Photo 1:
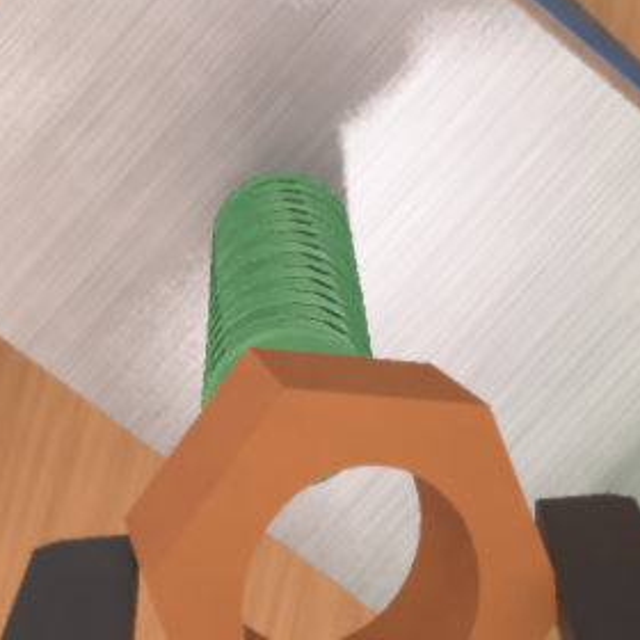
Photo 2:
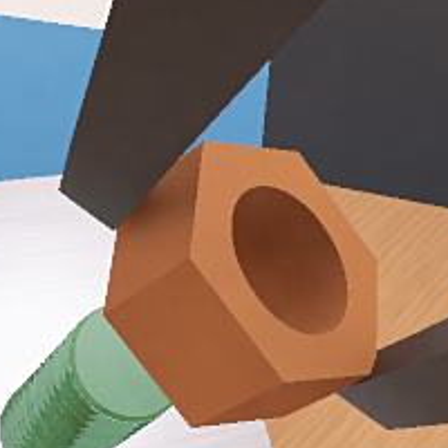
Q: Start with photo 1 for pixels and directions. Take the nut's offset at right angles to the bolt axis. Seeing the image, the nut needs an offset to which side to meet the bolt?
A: The left
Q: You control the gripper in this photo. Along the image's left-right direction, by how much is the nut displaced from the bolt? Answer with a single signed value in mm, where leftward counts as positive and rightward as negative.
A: -2 mm
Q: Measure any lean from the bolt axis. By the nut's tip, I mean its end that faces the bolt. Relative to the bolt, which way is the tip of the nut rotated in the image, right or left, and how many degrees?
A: Left, 12 degrees
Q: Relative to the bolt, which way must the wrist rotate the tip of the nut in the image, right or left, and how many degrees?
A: Right, 12 degrees
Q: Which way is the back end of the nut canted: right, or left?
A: It's canted right.
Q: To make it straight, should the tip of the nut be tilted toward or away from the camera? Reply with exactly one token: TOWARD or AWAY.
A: TOWARD
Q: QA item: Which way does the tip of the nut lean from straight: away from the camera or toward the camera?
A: The tip leans 16° away from the camera.
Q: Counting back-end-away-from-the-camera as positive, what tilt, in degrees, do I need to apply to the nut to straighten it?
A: 16 degrees
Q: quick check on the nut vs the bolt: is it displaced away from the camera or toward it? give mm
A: toward the camera, 1 mm
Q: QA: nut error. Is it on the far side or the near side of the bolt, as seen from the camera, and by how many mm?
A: Near side, 1 mm
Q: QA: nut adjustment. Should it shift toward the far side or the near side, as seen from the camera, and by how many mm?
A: Far side, 1 mm
